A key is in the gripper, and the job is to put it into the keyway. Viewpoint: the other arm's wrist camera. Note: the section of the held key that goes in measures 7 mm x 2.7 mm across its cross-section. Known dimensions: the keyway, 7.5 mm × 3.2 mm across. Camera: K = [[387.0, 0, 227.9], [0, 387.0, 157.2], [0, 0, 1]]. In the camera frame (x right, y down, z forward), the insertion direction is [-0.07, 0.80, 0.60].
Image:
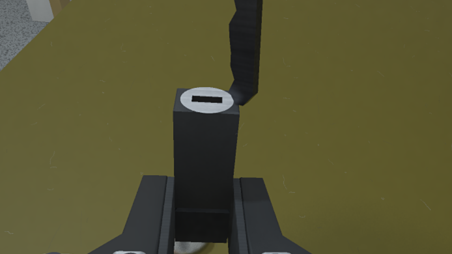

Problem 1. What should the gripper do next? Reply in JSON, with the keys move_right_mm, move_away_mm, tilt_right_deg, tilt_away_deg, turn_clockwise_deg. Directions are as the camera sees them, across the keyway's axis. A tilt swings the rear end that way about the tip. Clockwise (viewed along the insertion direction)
{"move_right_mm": -8.5, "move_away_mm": 1.1, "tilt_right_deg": 4, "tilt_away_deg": -6, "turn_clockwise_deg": -33}
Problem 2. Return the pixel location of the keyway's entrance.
[207, 99]
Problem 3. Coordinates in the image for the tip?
[241, 103]
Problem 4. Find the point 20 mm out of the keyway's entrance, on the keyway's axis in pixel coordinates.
[210, 16]
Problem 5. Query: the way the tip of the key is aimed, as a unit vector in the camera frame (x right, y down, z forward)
[-0.01, 0.85, 0.52]
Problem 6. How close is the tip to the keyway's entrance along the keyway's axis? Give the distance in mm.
0.3 mm
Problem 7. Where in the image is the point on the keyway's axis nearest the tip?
[207, 98]
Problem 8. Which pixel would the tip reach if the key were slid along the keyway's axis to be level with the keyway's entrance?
[241, 104]
